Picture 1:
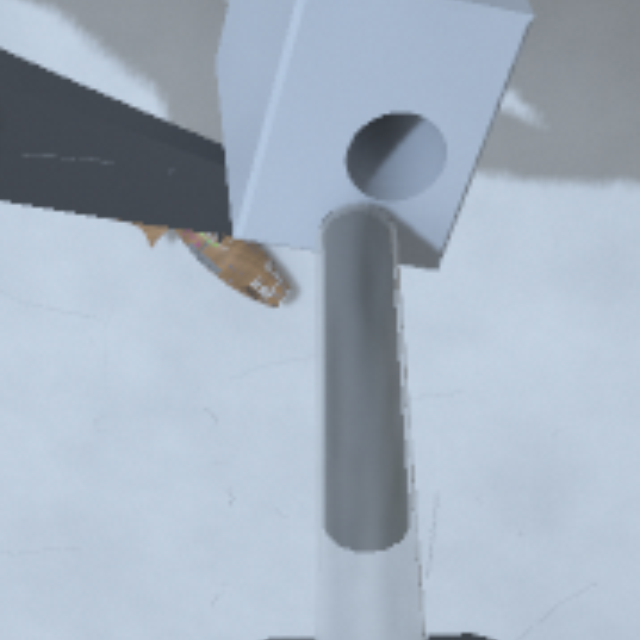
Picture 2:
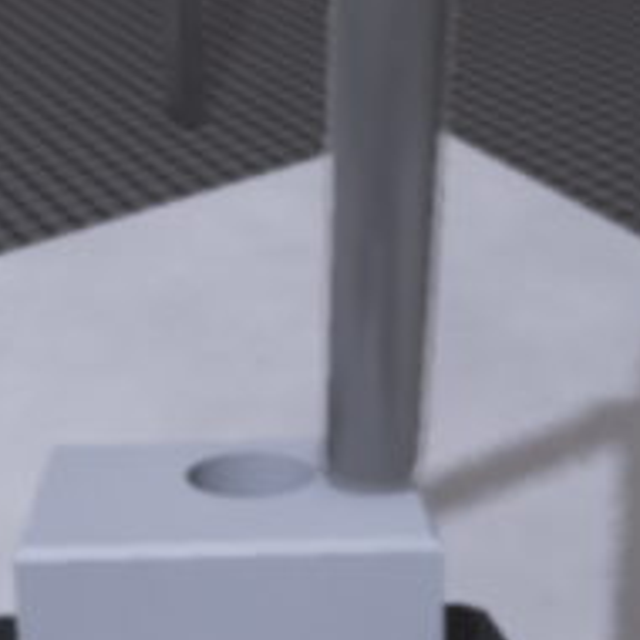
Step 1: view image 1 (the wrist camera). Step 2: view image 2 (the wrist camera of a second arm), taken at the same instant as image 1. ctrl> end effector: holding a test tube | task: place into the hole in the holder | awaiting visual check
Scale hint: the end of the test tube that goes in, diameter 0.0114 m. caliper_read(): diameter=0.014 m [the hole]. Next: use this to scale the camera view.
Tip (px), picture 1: [356, 234]
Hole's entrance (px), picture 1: [396, 157]
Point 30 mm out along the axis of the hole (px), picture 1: [431, 288]
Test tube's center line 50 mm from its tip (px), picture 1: [365, 477]
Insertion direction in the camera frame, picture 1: [-0.09, -0.68, 0.73]
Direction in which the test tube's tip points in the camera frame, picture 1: [0.01, -0.68, 0.73]
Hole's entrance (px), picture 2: [250, 474]
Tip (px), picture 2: [370, 472]
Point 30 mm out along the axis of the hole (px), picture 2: [244, 193]
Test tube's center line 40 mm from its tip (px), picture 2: [388, 86]
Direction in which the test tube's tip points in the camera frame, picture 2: [0.01, 0.91, 0.42]
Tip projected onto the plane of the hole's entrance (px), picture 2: [370, 478]
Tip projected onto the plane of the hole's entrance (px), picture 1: [356, 231]
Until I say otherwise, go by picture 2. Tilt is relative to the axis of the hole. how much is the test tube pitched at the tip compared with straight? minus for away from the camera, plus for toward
-6°
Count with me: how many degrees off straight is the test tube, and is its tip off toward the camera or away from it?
6 degrees, away from the camera.
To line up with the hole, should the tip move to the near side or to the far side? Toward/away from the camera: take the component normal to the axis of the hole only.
Far side
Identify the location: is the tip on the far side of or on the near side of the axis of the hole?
Near side
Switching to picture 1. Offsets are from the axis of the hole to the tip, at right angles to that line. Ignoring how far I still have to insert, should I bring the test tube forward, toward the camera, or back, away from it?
I should bring it forward.
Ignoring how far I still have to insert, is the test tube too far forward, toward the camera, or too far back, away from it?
It's too far back.
